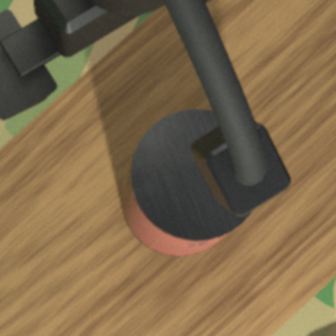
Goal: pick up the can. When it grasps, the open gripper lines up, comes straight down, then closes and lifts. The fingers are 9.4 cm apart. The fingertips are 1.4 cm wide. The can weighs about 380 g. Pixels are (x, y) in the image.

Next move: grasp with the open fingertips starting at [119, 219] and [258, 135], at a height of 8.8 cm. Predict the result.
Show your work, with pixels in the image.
Way in: clear.
The fingers overlap it by 2.2 cm from their tips.
Width at the pads: 7.3 cm
Once gripped, the pads press on it head-on.
Weight: about 380 g
Center of mass: [187, 187], 0.3 cm horizontally from the middle of where it's gripped
The pads can hold that.
Answer: It's held firmly, and lifts cleanly.
